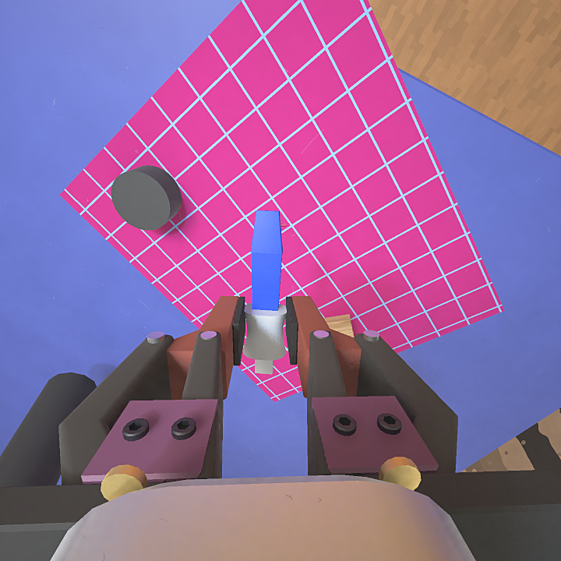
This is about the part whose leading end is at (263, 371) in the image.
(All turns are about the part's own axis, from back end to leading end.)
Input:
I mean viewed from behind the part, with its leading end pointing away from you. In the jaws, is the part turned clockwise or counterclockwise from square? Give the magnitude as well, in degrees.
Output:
Clockwise, 7 deg
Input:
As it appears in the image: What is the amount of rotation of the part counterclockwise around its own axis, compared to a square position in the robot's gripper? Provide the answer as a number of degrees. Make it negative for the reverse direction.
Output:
-7
